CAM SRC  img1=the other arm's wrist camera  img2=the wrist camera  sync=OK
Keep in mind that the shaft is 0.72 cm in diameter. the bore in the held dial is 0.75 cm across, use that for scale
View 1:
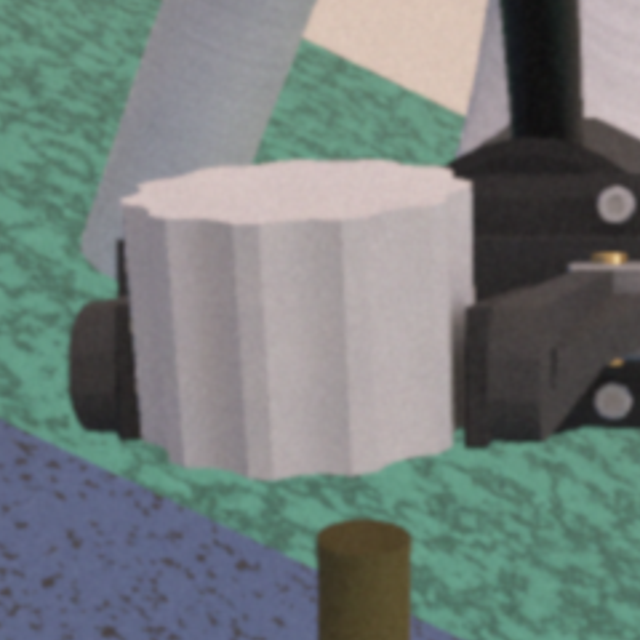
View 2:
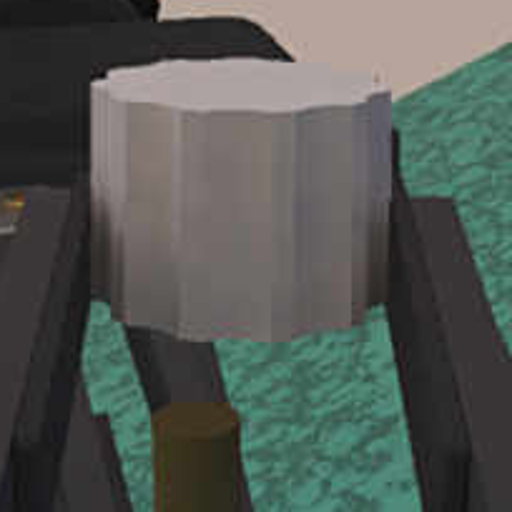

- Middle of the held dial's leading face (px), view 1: x=308, y=420
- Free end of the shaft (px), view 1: x=364, y=537
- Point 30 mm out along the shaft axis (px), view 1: x=365, y=137
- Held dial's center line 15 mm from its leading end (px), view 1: x=297, y=217
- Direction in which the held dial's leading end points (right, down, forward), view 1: [0.04, 0.95, 0.32]
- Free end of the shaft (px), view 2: x=195, y=418
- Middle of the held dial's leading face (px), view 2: x=239, y=290
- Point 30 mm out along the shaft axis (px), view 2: x=184, y=47
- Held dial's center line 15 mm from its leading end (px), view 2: x=241, y=107
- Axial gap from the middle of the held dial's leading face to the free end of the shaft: 9.7 mm
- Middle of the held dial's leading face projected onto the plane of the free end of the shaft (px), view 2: x=242, y=407
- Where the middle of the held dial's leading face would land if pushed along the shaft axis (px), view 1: x=309, y=542
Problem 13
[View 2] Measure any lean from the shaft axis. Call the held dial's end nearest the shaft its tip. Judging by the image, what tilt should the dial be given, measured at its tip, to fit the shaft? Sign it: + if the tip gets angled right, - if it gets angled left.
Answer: 2.2°
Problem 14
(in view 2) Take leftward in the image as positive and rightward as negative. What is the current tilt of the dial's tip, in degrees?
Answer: 2.2°
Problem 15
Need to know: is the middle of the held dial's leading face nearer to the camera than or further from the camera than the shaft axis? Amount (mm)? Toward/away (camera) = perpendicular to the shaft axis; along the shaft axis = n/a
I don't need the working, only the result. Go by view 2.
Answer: Further, 1.8 mm
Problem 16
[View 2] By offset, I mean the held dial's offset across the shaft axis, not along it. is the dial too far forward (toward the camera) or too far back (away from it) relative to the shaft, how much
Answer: too far back, 1.8 mm
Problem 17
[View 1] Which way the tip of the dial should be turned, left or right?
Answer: It should be turned to the left.
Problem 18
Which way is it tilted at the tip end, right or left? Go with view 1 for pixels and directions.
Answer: right
